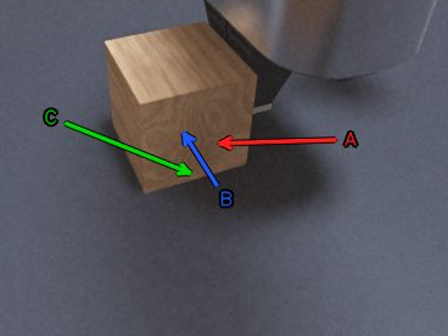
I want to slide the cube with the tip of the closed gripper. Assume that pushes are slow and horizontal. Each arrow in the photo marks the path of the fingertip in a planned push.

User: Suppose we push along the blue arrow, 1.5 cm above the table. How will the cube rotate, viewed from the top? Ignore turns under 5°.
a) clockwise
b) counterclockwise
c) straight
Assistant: c
